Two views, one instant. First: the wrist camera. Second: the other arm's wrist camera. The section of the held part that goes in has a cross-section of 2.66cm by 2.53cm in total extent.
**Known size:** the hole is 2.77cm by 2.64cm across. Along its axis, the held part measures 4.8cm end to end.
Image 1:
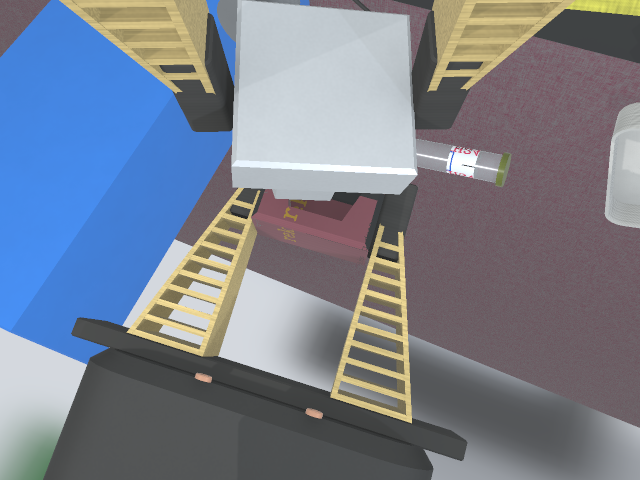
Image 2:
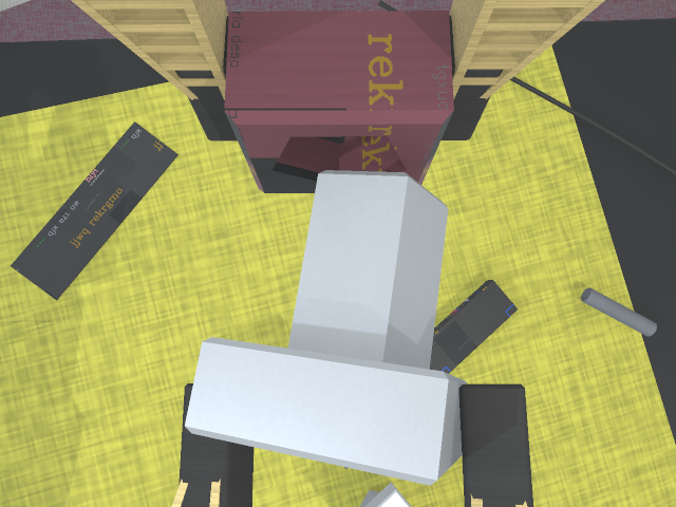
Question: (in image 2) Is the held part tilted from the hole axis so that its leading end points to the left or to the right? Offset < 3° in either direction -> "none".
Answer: right
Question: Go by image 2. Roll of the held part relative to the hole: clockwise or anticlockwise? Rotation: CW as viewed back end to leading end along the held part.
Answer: anticlockwise
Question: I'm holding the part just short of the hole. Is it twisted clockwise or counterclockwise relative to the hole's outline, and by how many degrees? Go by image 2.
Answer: Counterclockwise, 17 degrees.
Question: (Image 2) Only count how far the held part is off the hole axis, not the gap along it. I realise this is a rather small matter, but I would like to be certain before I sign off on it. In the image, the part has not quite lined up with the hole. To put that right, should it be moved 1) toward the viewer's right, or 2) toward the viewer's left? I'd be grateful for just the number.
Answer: 2
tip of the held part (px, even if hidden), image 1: (302,165)
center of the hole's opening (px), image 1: (326,179)
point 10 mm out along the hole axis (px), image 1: (326,166)
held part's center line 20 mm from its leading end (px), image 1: (310,137)
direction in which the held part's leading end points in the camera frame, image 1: [-0.14, 0.23, 0.96]
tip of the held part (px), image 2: (377,191)
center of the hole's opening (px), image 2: (339,161)
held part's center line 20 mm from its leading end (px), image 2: (362,292)
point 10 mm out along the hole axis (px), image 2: (339,210)
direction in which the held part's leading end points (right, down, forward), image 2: [0.15, -0.96, 0.21]
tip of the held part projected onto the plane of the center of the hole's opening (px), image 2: (377,161)
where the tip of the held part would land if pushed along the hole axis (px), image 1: (303,173)
